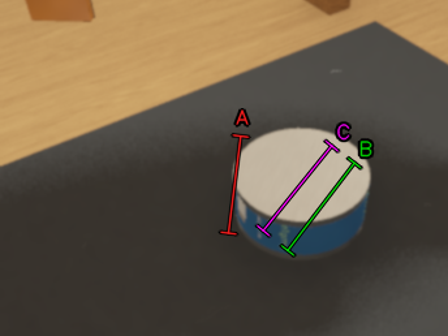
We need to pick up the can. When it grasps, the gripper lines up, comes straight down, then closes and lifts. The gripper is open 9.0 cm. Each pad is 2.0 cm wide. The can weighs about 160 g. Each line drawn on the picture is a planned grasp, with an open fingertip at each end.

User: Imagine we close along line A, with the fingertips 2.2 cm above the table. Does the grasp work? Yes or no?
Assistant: No
